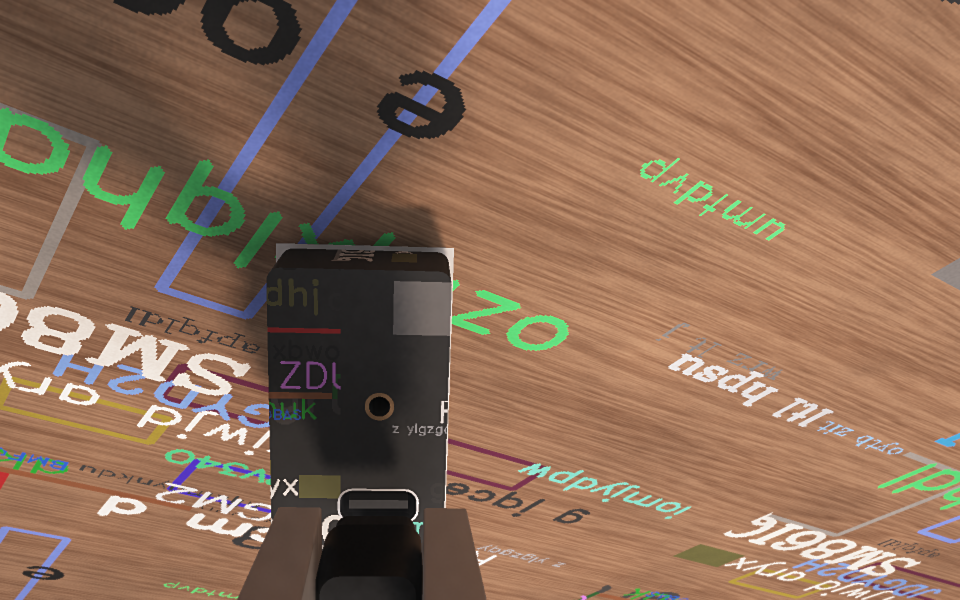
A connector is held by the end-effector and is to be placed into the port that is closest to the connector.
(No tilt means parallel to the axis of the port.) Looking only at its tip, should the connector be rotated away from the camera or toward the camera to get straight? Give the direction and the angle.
Toward the camera, 8.9°
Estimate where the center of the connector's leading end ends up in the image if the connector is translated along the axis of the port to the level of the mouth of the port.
(377, 506)
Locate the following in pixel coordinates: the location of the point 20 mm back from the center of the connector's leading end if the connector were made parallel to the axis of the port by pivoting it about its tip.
(369, 586)
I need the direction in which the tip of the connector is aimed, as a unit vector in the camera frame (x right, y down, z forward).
[-0.08, -0.10, 0.99]
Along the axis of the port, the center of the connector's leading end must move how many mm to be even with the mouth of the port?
10.7 mm
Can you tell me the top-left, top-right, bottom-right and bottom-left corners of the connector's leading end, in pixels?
(336, 515), (414, 515), (413, 547), (335, 547)
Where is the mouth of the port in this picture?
(378, 506)
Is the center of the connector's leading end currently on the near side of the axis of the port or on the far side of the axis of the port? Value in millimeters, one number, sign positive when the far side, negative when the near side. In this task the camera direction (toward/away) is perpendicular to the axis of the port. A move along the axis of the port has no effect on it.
0.1
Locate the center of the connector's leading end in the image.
(375, 531)
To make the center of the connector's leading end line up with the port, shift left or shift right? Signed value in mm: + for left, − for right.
-0.1
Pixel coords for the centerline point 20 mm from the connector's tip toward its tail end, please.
(371, 570)
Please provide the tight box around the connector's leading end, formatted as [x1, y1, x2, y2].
[335, 515, 414, 547]
